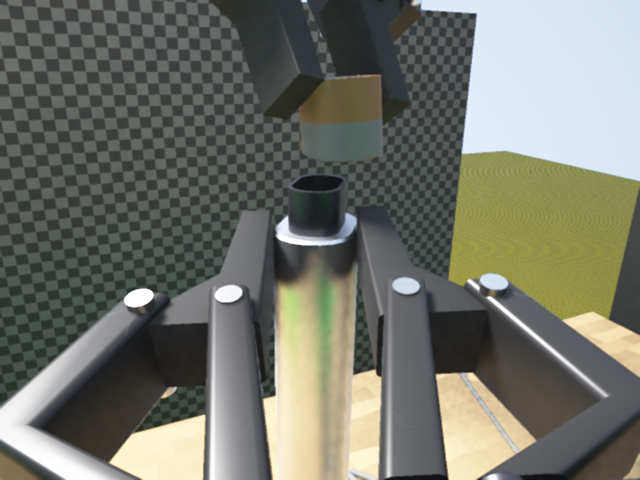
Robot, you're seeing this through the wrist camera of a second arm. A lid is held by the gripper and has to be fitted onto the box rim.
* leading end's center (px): (341, 153)
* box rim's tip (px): (318, 182)
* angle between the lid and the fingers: 38°
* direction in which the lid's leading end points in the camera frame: [0.07, 0.95, 0.32]
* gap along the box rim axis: 5.8 mm
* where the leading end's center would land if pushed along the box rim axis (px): (341, 177)
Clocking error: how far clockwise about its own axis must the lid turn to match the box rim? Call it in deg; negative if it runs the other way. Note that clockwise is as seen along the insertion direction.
31
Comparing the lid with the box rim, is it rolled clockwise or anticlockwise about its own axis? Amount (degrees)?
31° anticlockwise
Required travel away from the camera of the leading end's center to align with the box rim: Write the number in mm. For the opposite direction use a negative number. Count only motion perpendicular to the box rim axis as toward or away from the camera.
-5.5
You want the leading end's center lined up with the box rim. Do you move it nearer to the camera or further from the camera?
nearer
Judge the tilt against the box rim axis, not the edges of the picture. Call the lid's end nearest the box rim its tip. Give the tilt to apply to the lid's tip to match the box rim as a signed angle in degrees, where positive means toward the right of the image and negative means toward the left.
-5°
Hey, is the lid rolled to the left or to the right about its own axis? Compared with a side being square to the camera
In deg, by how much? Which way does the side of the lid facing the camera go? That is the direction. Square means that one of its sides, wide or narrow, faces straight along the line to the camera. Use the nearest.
20° right
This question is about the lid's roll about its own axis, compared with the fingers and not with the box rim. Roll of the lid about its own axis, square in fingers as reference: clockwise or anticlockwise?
clockwise
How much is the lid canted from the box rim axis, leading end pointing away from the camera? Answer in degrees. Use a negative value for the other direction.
0
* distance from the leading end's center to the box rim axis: 7.7 mm
